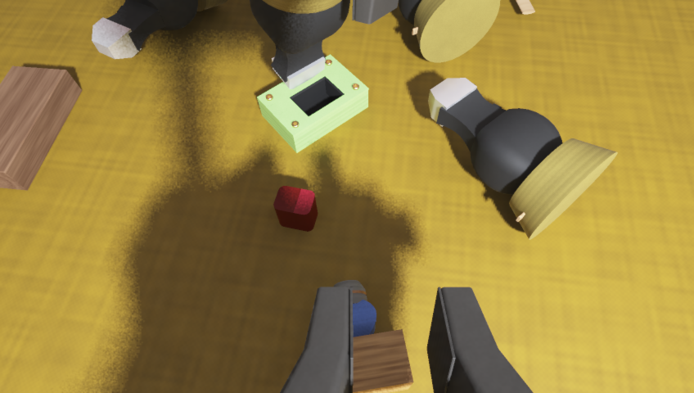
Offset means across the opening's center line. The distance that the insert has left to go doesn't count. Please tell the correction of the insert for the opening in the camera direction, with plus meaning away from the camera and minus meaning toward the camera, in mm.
+1.4 mm
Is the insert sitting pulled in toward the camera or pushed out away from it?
Pulled in toward the camera, 1.4 mm.
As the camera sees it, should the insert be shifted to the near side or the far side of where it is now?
the far side
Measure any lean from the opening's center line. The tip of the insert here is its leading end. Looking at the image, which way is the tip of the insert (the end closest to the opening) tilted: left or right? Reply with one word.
left
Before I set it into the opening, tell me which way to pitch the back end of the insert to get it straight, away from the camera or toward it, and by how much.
Away from the camera by 10.5°
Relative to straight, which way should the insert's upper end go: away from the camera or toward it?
Its upper end should go away from the camera.
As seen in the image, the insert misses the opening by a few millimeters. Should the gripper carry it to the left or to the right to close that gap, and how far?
To the right, 9.3 mm
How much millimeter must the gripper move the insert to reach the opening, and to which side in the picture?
9.3 mm to the right
